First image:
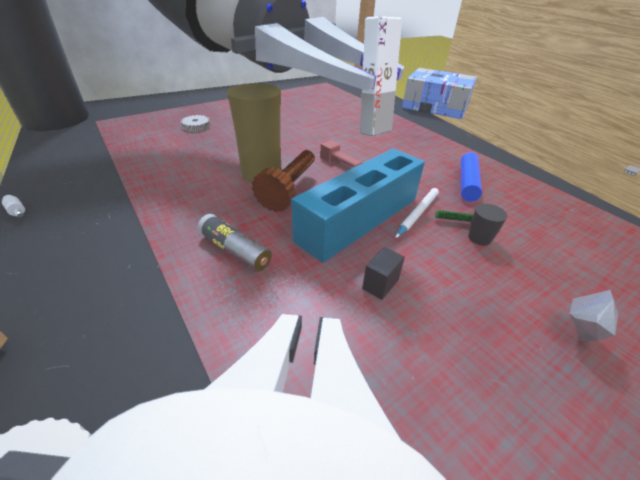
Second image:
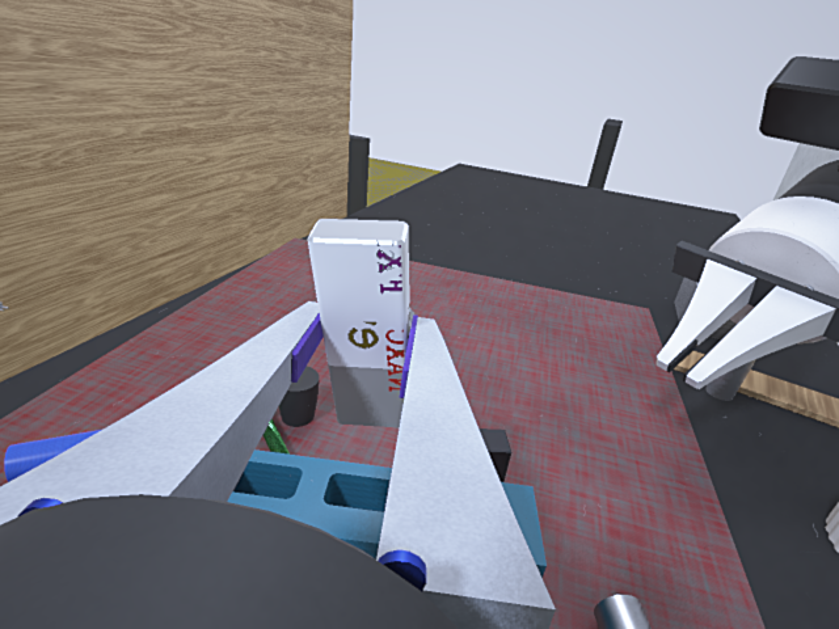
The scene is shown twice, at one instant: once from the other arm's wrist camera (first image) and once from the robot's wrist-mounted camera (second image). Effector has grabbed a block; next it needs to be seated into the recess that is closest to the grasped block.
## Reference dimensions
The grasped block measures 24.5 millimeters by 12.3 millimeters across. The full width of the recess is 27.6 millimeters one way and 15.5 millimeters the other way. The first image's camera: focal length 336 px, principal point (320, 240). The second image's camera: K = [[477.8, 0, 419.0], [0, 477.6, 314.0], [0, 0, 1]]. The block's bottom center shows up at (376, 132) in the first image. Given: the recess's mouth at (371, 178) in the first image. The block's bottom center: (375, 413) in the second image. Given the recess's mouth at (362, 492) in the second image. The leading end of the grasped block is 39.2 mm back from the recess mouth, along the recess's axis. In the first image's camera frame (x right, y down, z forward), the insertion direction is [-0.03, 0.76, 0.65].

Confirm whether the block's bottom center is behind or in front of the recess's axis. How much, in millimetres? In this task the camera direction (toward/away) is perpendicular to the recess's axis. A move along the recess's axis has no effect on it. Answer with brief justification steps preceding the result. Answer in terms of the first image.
The first image: bottom at (376, 132), recess at (371, 178)
The second image: bottom at (375, 413), recess at (362, 492)
Let g be the gap along the axis, d the offset away from the first image's camera, and s the offset to the right in the first image
s ≈ -1.4 mm
In the first image it looks 32.9 mm out along the axis: 0.87 g + 0.49 d = 32.9
In the second image it looks 2.7 mm across the axis (right is positive): -0.89 d - 0.46 s = 2.7
Solving: g = 39.1 mm, d = -2.3 mm
=> 2.3 mm in front
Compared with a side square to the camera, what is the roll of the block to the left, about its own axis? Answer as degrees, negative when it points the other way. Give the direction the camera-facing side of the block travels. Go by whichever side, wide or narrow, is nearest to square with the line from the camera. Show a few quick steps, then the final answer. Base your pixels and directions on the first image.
Across its bottom, its midline runs from (370, 131) to (382, 133)
Square to the camera, that would run from (368, 132) to (383, 132)
So it's rolled about 36° to the left
=> 36
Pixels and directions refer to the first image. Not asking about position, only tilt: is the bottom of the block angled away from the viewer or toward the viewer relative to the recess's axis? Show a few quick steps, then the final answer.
If it were straight, the block would be seen about 68° from end-on
It's seen about 77° from end-on
Its top leans 77 - 68 = 9° away from the viewer, so its bottom points toward the viewer
=> toward
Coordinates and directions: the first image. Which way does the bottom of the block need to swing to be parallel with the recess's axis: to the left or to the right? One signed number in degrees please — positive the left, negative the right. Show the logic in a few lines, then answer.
Bottom at (376, 132)
50 mm back along its center line: (381, 54)
If it were straight, that would be at (387, 56)
The difference has a component of 6.0 px to the left
At about 1.56 px/mm, that's 6.0 / 1.56 = 3.8 mm
Its top leans asin(3.8 / 50) = 4° that way, so its bottom points to the right
=> 4
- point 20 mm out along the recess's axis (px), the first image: (374, 155)
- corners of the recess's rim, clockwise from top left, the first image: (352, 180), (374, 168), (389, 175), (367, 187)
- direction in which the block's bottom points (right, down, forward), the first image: [0.01, 0.86, 0.50]
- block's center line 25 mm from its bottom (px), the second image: (370, 359)
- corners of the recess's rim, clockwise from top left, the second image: (331, 472), (400, 481), (395, 513), (321, 503)
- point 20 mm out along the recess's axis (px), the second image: (364, 453)
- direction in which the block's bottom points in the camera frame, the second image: [0.00, 0.80, 0.60]
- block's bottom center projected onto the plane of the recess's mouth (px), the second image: (369, 492)
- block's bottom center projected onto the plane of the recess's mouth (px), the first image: (369, 179)
